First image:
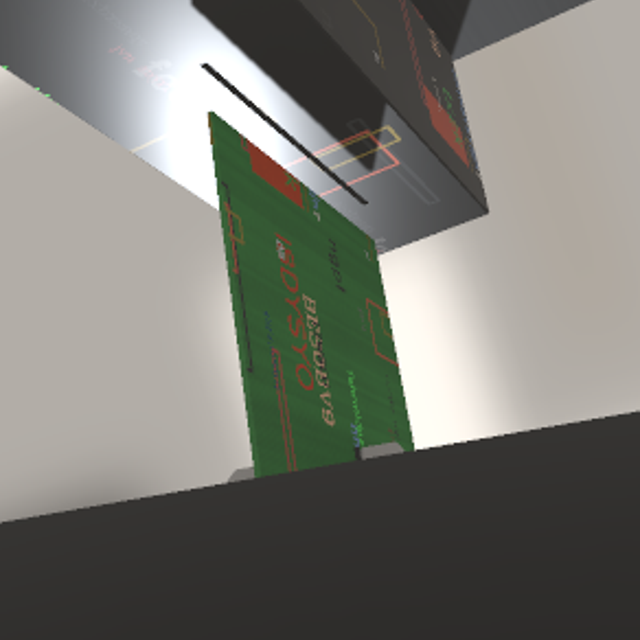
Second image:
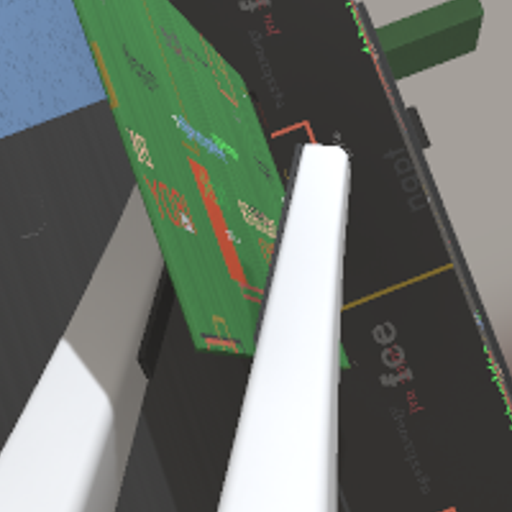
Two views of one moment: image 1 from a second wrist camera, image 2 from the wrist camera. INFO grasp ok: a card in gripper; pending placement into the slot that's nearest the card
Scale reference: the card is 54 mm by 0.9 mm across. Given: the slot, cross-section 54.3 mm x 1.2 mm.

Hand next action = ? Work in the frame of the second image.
It's lined up and straight, so push it straight in.
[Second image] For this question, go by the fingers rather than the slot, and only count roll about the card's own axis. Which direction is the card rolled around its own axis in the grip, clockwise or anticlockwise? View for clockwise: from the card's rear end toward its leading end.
anticlockwise
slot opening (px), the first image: [295, 143]
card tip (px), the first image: [302, 184]
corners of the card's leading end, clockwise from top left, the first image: [212, 116], [217, 113], [371, 237], [367, 238]
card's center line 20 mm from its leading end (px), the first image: [320, 291]
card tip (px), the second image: [293, 221]
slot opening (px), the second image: [302, 228]
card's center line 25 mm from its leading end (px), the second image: [258, 197]
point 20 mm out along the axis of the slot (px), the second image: [277, 211]
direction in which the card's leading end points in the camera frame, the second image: [-0.01, 0.16, 0.99]
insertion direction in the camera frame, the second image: [-0.01, 0.16, 0.99]
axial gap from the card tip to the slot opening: 8.0 mm
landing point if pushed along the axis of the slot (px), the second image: [302, 228]
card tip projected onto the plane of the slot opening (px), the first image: [295, 143]
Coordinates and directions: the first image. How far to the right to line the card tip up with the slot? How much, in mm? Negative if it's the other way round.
0.1
